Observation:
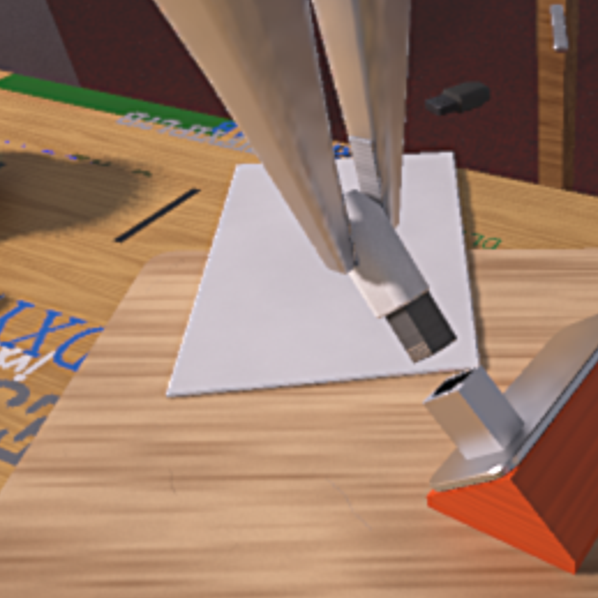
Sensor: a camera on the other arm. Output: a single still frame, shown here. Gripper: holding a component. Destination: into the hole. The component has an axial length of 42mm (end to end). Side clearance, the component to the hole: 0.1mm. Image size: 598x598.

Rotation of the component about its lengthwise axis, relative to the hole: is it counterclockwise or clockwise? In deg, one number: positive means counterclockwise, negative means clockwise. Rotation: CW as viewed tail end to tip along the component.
0

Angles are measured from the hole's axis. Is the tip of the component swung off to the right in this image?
No.

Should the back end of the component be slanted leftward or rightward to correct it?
It should be slanted leftward.

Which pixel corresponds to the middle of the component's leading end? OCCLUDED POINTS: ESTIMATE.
[433, 352]

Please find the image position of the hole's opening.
[451, 384]

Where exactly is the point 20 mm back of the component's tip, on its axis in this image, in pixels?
[390, 281]

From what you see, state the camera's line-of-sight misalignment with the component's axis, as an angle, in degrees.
84

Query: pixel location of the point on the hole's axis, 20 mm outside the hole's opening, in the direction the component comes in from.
[401, 320]

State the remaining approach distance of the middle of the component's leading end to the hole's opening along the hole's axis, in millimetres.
9 mm

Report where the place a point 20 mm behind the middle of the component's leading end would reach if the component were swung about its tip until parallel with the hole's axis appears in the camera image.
[383, 286]

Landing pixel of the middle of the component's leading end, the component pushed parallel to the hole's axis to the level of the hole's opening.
[455, 381]
